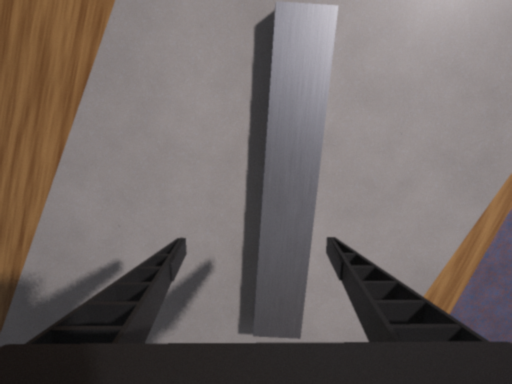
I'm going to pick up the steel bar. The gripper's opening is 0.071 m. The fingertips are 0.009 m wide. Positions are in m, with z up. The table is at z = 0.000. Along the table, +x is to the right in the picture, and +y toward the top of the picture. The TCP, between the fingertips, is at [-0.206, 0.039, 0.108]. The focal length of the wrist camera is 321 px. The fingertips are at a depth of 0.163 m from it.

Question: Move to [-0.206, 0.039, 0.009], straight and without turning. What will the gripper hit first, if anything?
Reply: The steel bar

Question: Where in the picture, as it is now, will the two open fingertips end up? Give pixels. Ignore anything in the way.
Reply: [211, 194] and [300, 193]
